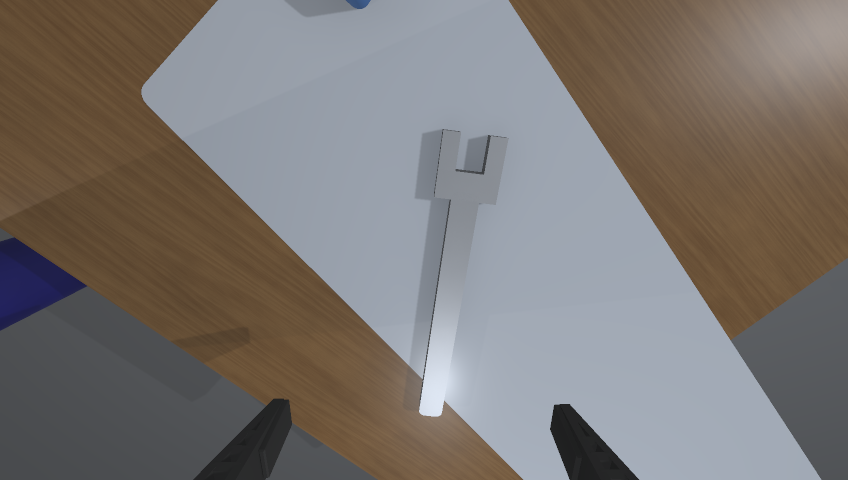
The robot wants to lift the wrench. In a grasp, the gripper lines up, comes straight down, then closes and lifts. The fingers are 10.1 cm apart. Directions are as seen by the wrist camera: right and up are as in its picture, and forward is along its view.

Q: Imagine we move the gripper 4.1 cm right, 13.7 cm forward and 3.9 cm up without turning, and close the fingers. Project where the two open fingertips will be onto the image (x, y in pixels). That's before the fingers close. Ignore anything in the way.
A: (409, 276) and (542, 278)

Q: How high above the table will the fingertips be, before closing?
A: 0.4 cm

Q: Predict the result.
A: It's held firmly, and lifts cleanly.
